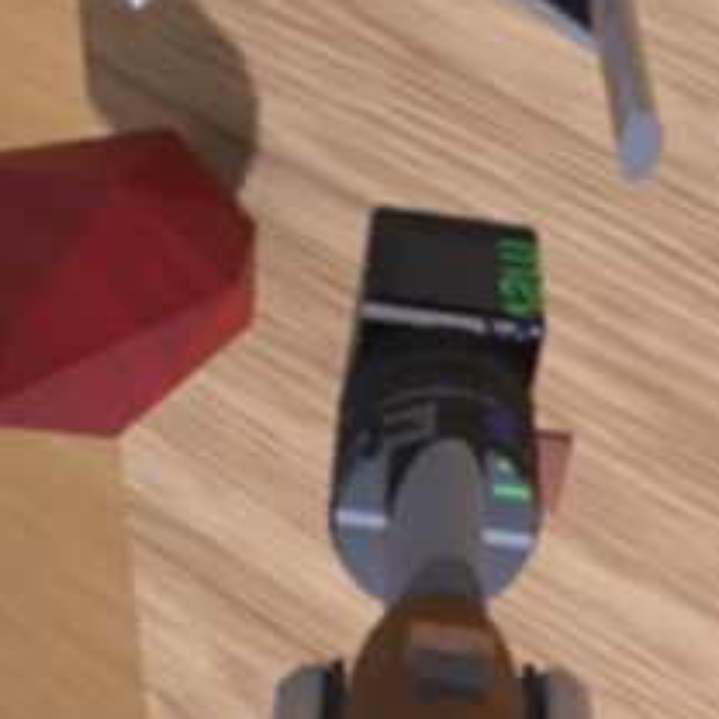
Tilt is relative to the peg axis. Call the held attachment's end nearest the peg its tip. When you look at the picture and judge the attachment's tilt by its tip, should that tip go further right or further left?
The tip should go further left.
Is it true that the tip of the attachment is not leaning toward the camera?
Yes
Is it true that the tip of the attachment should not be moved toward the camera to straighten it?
No
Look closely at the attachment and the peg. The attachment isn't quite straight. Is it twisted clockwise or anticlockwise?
clockwise
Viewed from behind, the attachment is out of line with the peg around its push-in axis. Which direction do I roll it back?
Counterclockwise
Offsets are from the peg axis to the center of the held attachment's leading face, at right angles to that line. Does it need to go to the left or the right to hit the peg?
right
